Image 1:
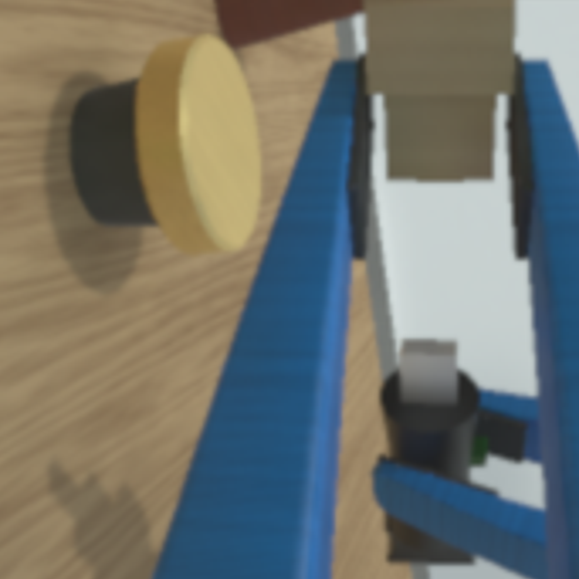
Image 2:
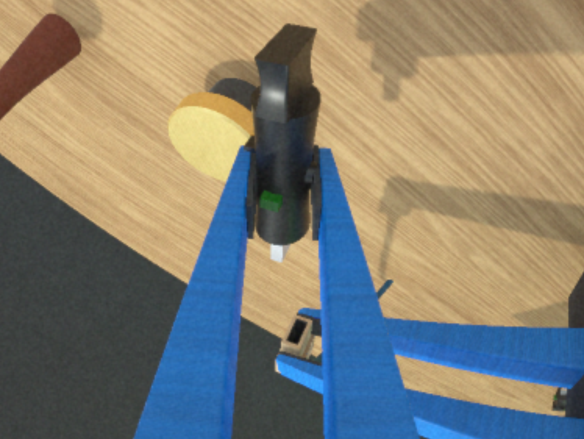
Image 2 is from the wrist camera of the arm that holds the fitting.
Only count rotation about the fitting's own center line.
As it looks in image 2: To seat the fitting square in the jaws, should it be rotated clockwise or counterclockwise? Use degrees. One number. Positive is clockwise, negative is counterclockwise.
-19.2
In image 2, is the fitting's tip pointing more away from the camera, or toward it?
Away
